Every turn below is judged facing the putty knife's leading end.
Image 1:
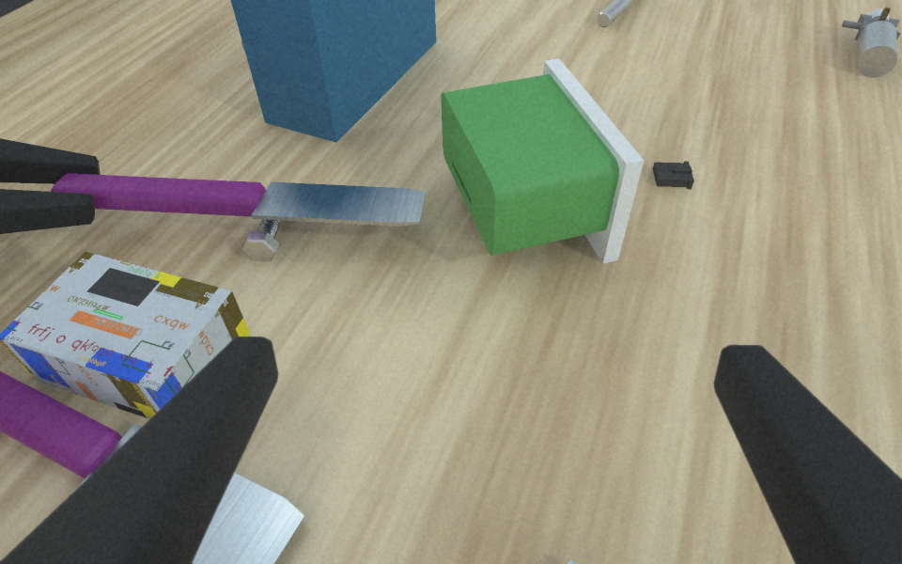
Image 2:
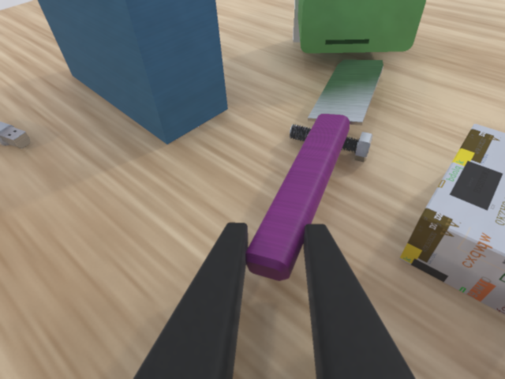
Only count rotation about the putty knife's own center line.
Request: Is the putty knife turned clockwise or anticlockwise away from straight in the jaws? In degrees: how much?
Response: 8° clockwise

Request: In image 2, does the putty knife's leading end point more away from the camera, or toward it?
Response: Away
